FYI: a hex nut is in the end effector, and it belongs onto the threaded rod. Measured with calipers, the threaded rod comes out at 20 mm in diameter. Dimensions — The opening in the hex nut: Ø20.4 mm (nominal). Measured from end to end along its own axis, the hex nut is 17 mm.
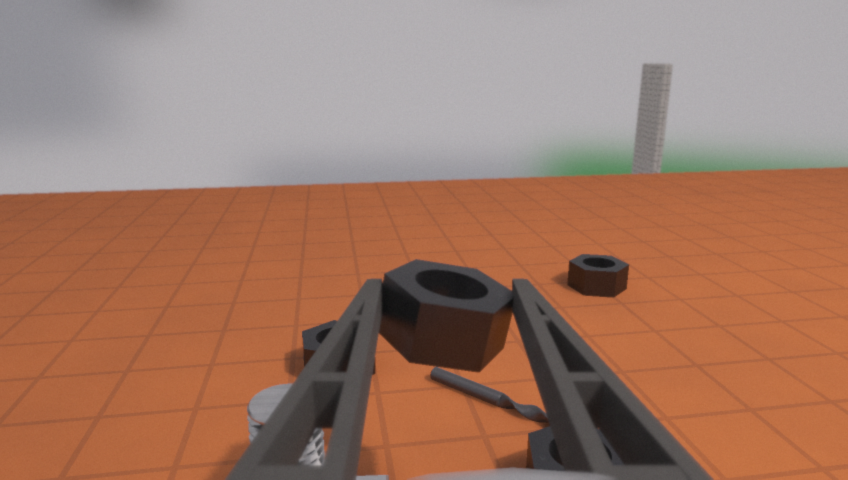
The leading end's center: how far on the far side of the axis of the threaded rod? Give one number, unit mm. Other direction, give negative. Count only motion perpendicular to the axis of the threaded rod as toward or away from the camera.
7.6
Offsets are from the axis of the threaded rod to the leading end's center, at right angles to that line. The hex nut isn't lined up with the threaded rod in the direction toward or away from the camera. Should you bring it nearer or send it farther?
Nearer
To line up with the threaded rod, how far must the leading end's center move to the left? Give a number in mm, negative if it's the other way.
42.8
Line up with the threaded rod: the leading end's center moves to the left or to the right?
left
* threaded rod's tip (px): (284, 401)
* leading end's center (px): (439, 339)
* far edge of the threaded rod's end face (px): (287, 383)
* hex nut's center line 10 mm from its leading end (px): (446, 307)
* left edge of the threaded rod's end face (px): (249, 403)
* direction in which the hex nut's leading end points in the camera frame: [-0.18, 0.94, 0.29]
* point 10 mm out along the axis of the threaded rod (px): (281, 367)
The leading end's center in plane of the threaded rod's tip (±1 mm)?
no
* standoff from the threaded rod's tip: 11.9 mm
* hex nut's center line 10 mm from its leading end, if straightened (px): (440, 306)
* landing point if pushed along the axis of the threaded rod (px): (439, 377)
